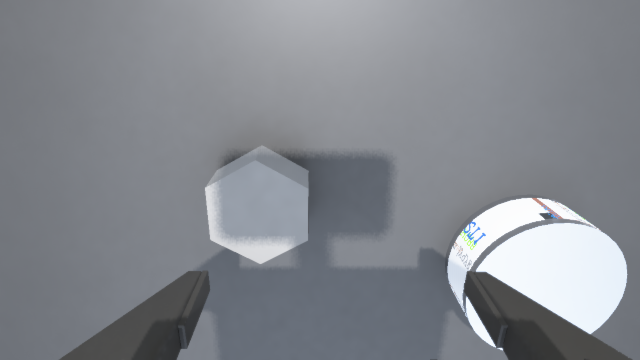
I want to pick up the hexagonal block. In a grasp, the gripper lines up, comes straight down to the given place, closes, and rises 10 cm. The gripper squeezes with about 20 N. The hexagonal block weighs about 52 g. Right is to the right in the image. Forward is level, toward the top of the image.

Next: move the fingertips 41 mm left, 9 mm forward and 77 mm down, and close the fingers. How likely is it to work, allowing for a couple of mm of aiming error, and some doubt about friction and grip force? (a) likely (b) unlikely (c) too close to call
a
